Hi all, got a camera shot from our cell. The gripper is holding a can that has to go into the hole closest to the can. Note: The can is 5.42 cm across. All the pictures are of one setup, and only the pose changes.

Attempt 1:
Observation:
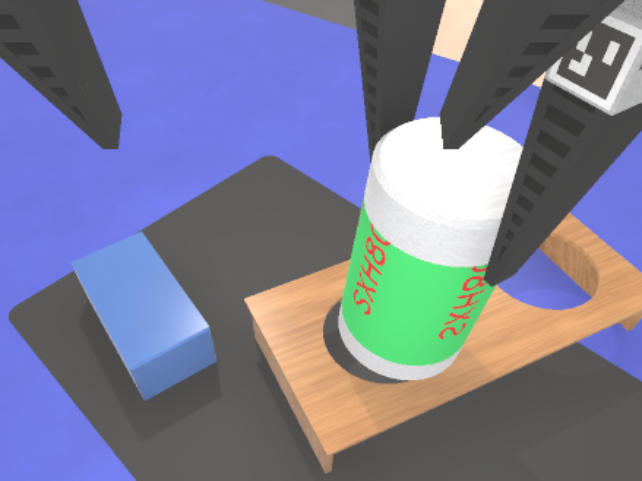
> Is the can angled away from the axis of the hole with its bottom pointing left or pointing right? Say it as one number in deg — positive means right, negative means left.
-4

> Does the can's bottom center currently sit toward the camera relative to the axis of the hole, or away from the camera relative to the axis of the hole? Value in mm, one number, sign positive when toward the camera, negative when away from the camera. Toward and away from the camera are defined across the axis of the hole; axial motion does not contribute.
+5.9

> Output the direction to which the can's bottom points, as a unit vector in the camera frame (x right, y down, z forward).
[-0.04, 0.62, 0.78]

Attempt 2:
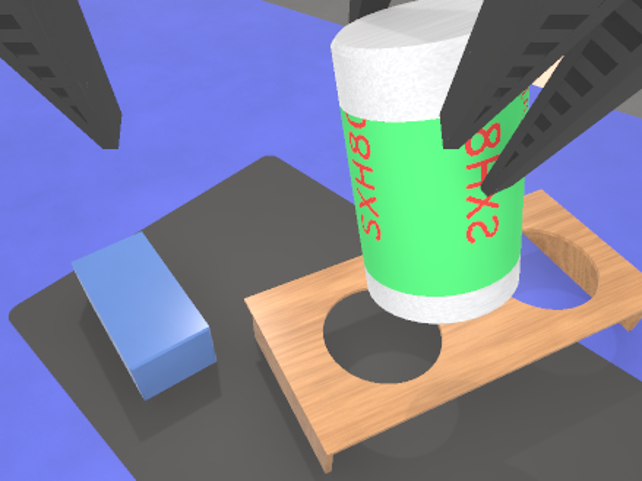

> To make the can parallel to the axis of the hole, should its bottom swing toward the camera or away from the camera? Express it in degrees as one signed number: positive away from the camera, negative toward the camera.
+9

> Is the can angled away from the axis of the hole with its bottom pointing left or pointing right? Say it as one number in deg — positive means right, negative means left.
+14

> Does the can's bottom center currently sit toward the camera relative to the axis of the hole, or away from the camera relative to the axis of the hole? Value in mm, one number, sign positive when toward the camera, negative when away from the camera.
+10.2

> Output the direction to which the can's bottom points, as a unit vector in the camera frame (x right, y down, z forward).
[0.22, 0.78, 0.59]

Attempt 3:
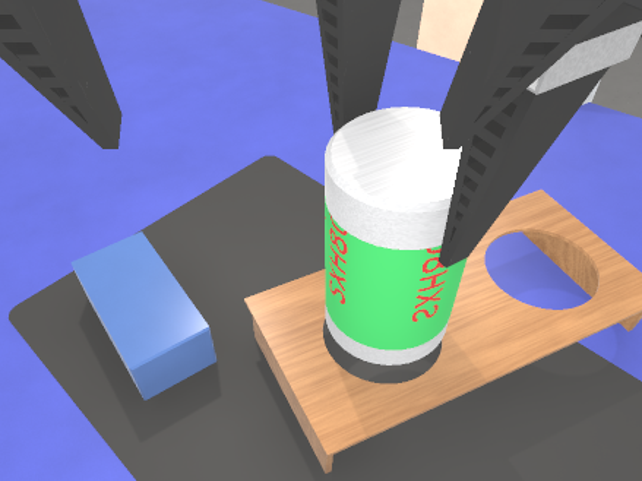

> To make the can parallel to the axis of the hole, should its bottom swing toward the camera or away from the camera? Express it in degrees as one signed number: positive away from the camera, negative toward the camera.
-1

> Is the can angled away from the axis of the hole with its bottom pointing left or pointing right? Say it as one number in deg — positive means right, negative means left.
+2

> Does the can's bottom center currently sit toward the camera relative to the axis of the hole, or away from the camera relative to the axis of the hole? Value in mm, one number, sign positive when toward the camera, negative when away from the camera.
-0.2

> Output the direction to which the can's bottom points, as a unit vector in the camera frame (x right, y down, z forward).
[0.07, 0.63, 0.78]

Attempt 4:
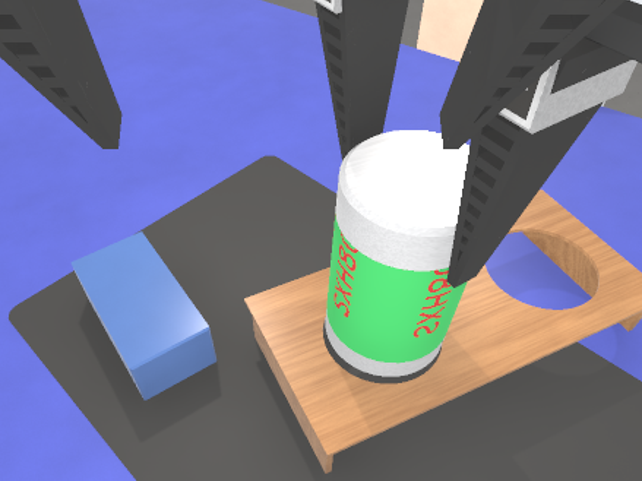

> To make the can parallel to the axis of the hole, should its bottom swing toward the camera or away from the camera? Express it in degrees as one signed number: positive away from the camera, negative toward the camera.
-1

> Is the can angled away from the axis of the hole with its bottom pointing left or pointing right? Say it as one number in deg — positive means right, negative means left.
-2

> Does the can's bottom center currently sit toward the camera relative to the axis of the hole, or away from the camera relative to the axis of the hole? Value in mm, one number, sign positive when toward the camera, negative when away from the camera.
-0.1

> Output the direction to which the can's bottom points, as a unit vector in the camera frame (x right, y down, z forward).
[0.01, 0.62, 0.79]

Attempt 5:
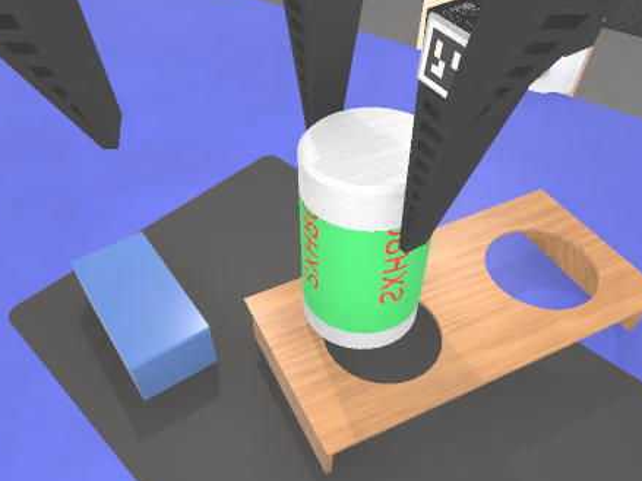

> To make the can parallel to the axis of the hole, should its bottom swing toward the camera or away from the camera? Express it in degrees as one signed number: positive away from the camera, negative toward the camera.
+2

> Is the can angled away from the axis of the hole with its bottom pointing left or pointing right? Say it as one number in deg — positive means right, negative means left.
+2

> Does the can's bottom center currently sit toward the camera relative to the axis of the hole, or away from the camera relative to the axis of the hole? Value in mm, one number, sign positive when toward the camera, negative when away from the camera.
-11.5

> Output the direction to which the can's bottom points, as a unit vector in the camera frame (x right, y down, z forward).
[0.06, 0.67, 0.74]

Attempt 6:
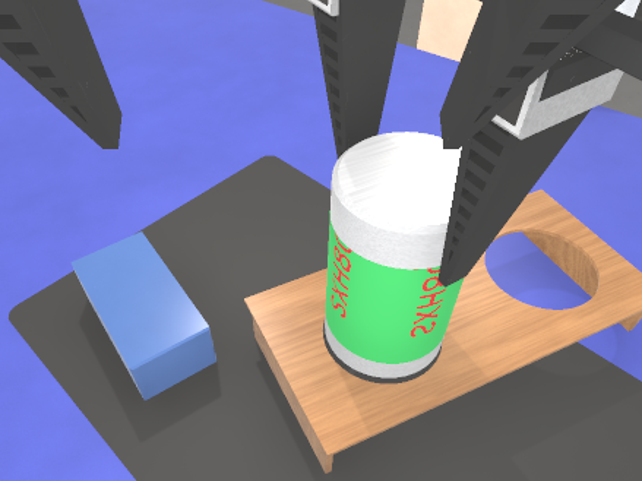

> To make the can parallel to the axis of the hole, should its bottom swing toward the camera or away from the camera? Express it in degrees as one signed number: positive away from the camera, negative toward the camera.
0

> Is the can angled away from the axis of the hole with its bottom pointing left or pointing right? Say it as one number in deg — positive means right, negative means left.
0

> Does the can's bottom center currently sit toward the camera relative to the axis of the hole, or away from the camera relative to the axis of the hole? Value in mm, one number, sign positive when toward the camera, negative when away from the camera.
0.0

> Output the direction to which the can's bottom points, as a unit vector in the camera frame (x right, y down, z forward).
[0.03, 0.64, 0.77]

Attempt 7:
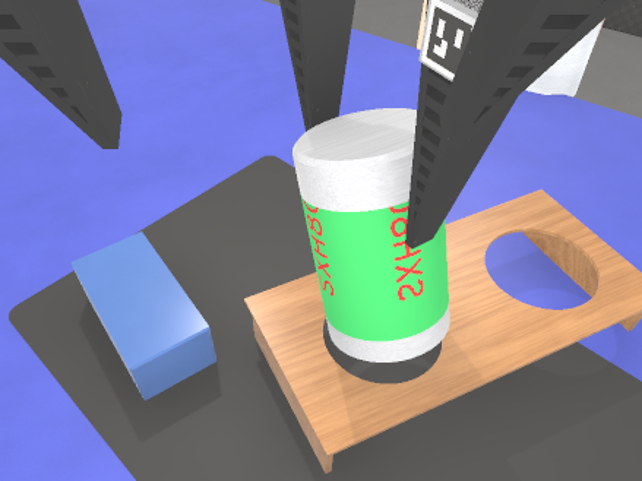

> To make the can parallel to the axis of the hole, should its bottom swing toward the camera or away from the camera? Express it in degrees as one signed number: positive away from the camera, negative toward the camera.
+13

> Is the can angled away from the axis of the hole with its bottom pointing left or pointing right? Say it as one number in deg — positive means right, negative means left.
+14

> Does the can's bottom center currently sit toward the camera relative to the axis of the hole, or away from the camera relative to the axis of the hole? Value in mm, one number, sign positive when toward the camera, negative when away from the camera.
+1.6

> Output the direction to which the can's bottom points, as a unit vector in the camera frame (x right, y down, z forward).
[0.21, 0.81, 0.55]

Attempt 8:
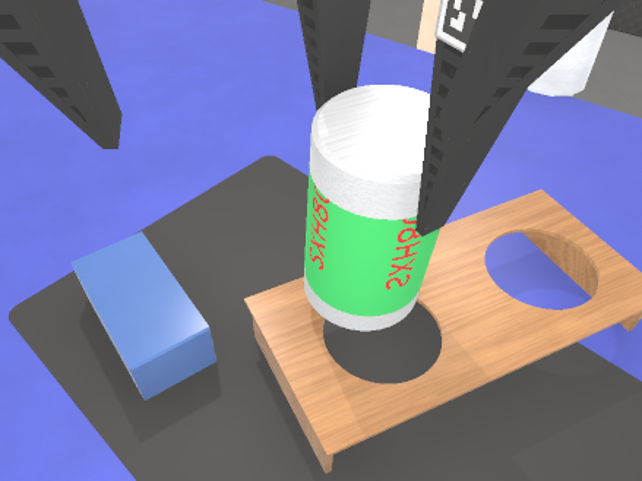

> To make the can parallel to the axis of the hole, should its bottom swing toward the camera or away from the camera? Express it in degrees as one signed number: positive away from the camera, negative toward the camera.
-3

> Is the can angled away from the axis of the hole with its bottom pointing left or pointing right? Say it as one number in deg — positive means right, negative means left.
-2

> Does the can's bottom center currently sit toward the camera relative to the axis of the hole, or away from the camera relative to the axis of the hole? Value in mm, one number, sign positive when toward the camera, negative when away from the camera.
-17.0

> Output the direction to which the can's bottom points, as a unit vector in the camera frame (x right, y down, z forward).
[0.00, 0.60, 0.80]
